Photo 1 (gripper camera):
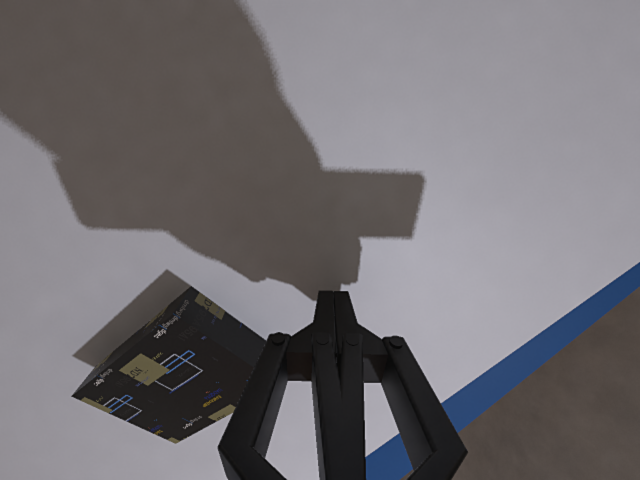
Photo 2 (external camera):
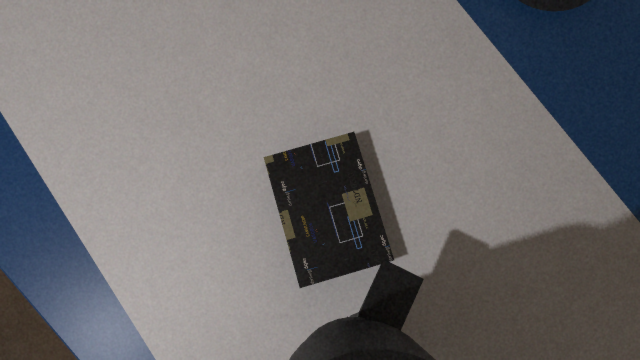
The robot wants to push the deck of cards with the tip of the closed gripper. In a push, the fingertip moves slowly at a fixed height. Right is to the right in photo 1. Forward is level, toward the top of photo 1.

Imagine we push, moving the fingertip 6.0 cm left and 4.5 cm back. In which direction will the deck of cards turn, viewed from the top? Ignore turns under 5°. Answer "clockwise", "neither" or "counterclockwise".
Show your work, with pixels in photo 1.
The push goes from (332, 304) to (219, 367).
In photo 1, it goes mostly left.
The center of mass is at (182, 374).
The push's line passes below the center of mass.
Pushing left, below the center of mass, turns it clockwise.
Answer: clockwise
